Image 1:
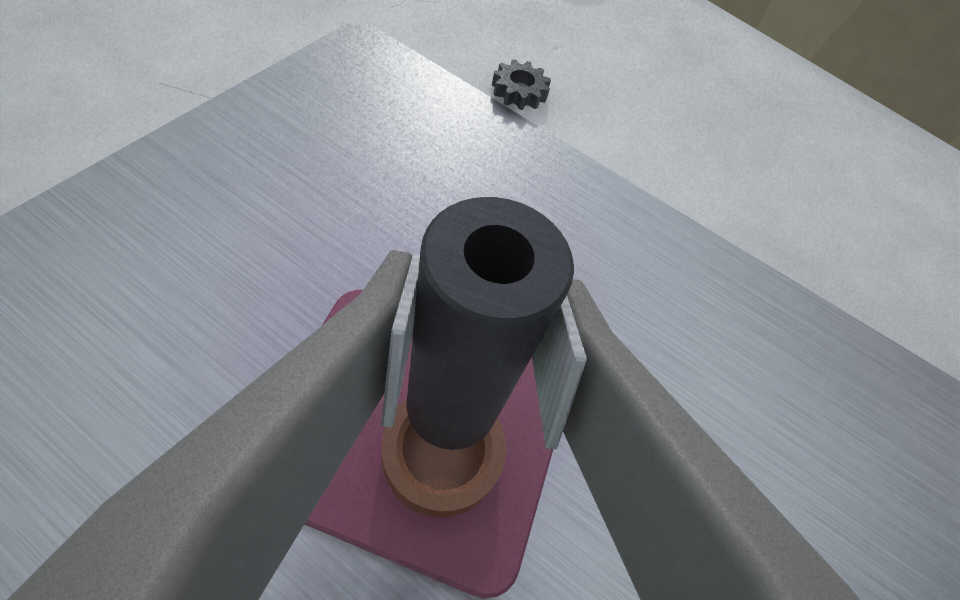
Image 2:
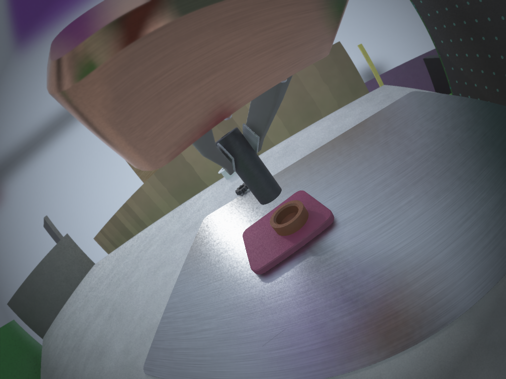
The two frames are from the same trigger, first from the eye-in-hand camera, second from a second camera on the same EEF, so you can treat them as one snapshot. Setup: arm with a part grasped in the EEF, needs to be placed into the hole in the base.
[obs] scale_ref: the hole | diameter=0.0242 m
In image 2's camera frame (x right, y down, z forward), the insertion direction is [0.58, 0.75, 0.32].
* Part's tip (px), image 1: (452, 404)
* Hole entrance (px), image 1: (444, 444)
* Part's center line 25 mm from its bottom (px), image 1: (464, 365)
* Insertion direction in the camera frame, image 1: [-0.15, 0.51, 0.85]
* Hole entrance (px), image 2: (286, 213)
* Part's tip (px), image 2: (270, 195)
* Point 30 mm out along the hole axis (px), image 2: (268, 189)
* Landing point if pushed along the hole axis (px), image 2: (283, 212)
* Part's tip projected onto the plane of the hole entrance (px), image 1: (444, 429)
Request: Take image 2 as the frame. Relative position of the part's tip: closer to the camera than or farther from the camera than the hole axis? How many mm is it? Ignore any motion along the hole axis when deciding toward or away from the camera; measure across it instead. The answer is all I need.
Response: 4.0 mm farther
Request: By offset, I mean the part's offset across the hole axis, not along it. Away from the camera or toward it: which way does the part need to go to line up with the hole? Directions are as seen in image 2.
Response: toward
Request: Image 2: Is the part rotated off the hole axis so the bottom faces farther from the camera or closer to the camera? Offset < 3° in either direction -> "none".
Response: none
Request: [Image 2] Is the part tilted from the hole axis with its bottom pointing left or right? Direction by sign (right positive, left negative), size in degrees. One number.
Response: 0
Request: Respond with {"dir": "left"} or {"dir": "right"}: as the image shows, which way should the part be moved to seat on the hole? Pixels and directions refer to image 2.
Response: {"dir": "right"}
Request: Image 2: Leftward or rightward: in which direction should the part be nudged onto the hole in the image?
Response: Rightward
